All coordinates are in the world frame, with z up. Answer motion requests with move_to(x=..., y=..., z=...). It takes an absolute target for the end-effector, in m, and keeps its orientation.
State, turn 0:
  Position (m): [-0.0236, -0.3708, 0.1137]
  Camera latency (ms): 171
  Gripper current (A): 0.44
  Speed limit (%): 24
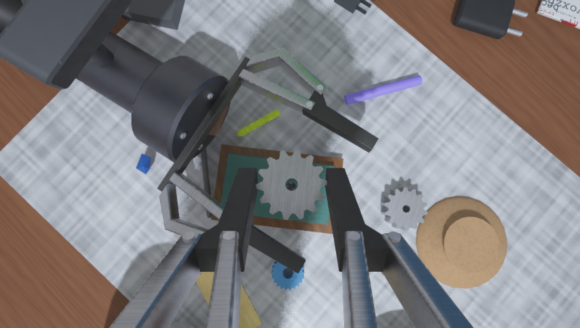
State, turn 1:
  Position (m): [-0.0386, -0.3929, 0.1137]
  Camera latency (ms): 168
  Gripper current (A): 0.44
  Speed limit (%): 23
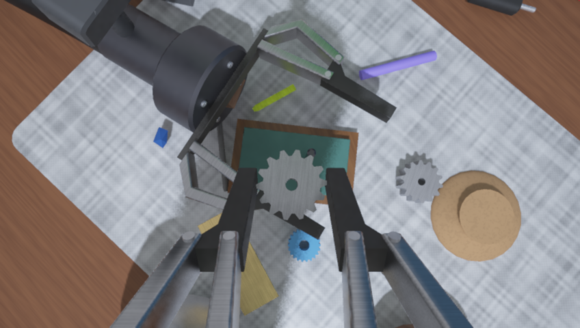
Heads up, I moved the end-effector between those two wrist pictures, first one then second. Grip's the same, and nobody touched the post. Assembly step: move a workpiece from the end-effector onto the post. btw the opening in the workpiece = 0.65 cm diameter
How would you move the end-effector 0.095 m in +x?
move_to(x=0.0564, y=-0.3929, z=0.1137)

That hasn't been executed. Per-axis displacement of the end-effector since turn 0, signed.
[-0.0150, -0.0221, 0.0000]
